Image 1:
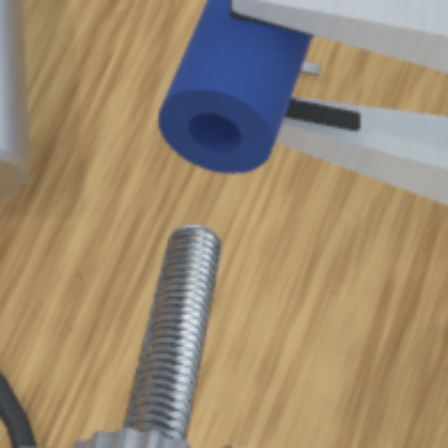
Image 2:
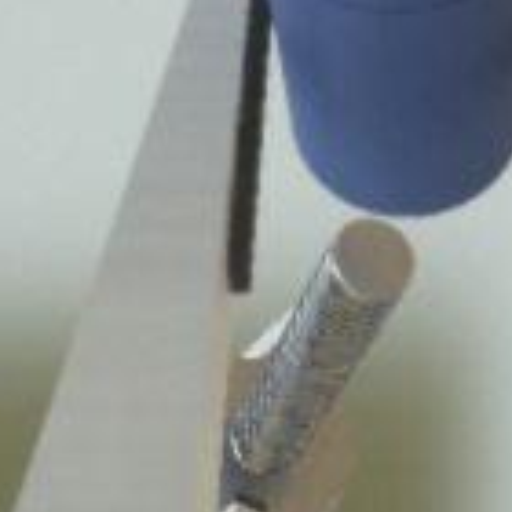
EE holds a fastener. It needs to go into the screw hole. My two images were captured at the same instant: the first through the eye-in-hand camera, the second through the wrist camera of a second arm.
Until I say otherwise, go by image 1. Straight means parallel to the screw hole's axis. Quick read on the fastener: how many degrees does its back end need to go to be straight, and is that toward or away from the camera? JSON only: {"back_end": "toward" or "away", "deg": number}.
{"back_end": "away", "deg": 17}
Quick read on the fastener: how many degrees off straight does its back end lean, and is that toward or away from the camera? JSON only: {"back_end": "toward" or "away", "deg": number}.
{"back_end": "toward", "deg": 17}
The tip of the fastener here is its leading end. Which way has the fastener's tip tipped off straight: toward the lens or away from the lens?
Away from the lens, by 17°.
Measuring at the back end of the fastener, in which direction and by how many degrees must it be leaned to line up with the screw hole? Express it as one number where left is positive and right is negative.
+5°
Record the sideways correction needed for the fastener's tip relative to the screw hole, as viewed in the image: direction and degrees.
Right, 5°
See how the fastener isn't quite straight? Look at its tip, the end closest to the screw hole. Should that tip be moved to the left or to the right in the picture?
Right
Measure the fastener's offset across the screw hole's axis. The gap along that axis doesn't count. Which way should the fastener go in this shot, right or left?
It should go left.
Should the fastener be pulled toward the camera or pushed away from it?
pushed
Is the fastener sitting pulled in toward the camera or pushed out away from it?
Pulled in toward the camera, 4 mm.
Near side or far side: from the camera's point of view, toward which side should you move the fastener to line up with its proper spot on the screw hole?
Far side
